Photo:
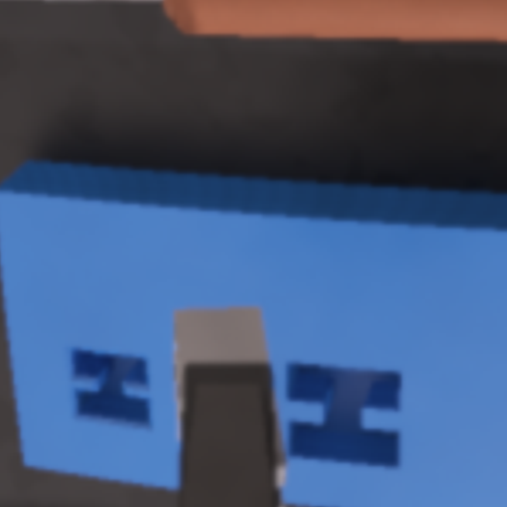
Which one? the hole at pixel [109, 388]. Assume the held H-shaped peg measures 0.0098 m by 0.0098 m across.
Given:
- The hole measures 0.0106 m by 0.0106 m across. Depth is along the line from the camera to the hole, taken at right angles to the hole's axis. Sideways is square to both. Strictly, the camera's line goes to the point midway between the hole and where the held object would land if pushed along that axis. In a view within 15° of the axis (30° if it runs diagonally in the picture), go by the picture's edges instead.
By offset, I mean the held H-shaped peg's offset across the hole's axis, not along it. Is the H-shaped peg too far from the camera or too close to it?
Too close to the camera, by 26.4 mm.
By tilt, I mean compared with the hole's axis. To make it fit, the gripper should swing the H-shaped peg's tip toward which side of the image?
Right
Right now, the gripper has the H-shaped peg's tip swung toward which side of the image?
Left
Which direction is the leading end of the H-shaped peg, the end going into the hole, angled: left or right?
left
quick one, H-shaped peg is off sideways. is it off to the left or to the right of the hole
to the right
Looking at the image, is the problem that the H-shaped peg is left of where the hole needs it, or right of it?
It's right of it.
